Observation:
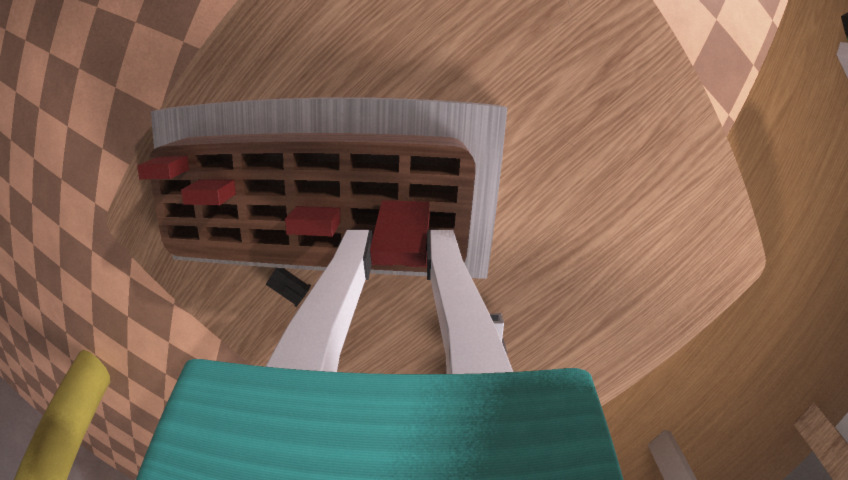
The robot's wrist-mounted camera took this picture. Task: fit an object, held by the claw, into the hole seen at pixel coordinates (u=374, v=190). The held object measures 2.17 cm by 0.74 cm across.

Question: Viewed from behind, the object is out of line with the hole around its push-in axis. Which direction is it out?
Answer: Counterclockwise

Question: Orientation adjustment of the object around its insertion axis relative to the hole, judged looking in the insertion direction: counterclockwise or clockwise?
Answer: clockwise

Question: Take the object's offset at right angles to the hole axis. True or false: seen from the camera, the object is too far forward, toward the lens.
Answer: False

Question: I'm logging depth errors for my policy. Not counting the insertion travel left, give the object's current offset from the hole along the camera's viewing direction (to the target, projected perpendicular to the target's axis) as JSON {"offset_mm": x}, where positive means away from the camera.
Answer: {"offset_mm": 3.1}

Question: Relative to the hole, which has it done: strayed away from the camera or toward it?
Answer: away

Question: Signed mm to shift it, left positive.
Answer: 16.2 mm

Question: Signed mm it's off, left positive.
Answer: -16.2 mm

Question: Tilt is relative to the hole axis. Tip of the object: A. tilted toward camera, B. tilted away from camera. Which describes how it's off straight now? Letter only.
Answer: A
